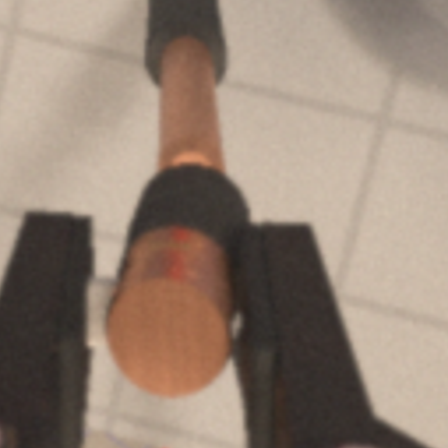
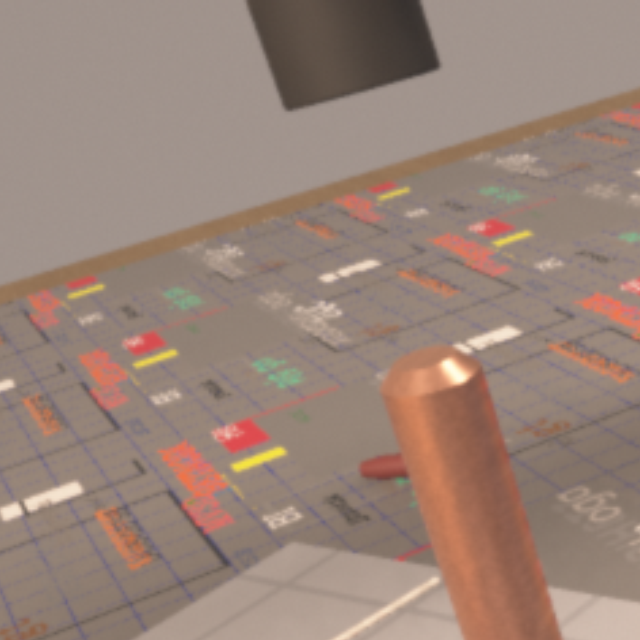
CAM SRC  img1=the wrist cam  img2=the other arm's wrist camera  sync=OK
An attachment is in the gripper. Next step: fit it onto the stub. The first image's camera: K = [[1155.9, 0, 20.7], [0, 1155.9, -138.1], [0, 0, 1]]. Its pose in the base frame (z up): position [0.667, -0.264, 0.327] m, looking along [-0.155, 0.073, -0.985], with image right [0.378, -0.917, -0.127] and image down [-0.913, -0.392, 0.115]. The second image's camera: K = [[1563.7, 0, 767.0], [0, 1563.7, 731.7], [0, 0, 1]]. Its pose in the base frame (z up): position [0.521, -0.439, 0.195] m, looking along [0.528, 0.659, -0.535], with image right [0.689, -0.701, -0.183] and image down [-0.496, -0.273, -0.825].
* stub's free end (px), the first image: (191, 173)
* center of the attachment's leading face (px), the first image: (193, 218)
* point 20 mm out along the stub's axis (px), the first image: (193, 226)
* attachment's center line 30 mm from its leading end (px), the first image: (173, 306)
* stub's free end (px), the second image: (424, 358)
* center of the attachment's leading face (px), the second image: (363, 90)
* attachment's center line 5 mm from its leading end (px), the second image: (345, 35)
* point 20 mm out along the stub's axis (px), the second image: (363, 163)
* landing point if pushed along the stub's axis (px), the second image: (442, 344)
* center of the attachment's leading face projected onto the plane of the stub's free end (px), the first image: (190, 150)
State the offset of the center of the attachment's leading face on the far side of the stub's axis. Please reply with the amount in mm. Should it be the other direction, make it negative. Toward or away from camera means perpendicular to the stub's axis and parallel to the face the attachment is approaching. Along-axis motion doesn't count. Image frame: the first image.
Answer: -4
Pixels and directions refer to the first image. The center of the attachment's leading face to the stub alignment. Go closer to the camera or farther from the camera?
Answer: farther
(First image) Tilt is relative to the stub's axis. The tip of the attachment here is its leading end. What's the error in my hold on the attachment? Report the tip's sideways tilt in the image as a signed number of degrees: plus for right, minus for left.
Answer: 5°
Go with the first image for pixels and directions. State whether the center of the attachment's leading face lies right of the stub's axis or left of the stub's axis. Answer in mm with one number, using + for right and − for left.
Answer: 0
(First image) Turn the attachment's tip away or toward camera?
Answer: toward
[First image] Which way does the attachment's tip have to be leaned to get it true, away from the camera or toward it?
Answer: Toward
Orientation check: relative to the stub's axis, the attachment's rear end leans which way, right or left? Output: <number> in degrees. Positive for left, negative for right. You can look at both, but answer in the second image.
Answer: 2
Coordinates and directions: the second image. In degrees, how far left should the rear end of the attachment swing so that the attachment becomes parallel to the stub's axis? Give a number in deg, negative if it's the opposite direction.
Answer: -2
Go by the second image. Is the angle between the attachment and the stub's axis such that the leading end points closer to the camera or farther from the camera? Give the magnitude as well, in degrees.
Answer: closer, 7 degrees
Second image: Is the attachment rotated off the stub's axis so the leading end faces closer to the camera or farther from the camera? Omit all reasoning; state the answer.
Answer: closer
